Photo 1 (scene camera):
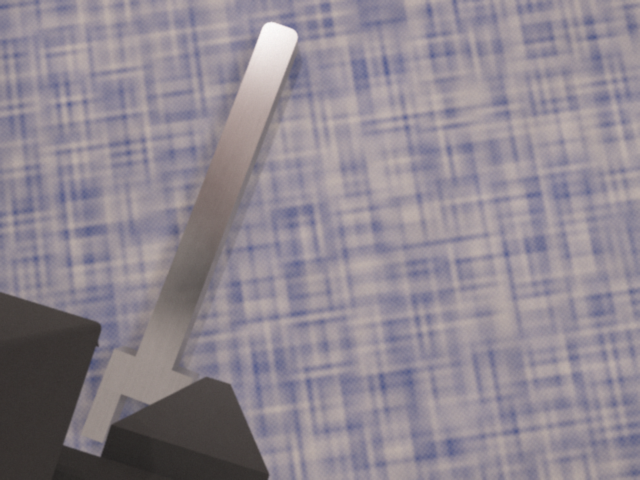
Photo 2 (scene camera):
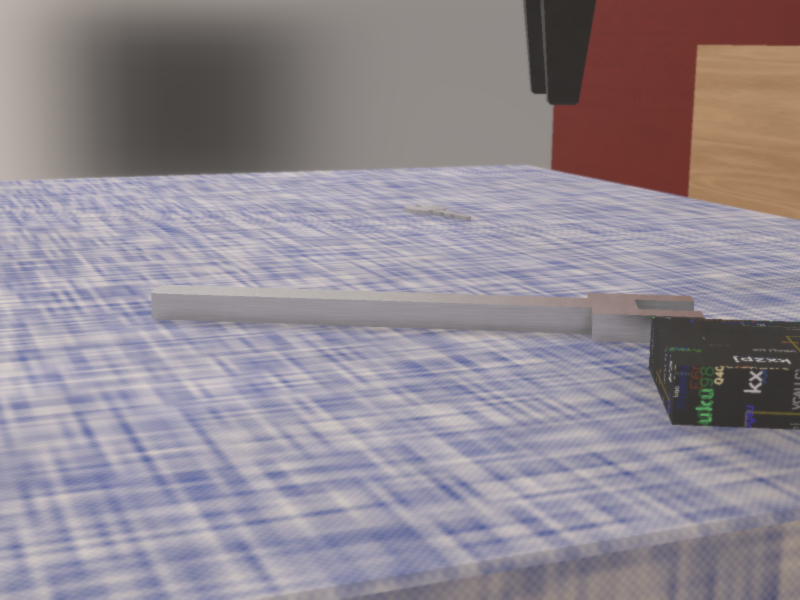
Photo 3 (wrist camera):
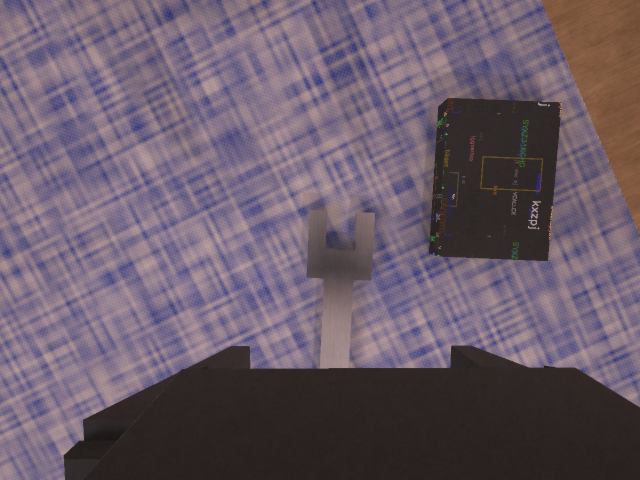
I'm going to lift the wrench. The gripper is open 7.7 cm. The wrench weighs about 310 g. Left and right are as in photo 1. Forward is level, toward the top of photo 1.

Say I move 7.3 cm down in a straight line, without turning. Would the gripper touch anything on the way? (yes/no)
no
